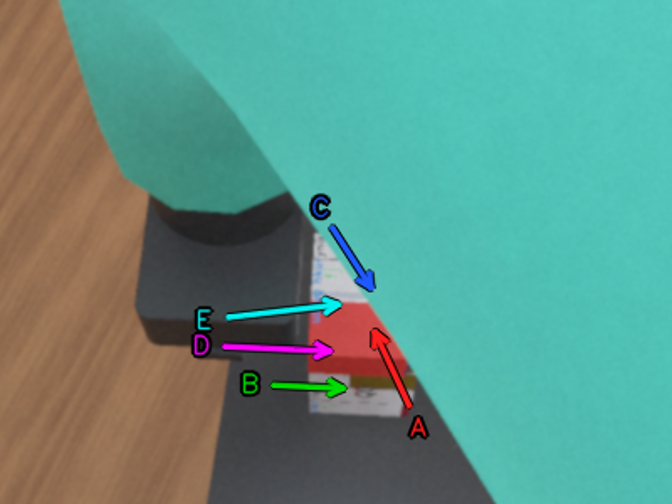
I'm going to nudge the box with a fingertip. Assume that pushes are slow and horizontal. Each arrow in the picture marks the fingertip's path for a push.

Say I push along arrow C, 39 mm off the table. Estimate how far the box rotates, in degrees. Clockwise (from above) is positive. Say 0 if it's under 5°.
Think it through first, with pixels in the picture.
The push goes from [332, 227] to [371, 287].
In the picture, it goes mostly down.
The center of mass is at [363, 329].
The push's line passes right of the center of mass.
Pushing down, right of the center of mass, turns it clockwise.
Answer: 9
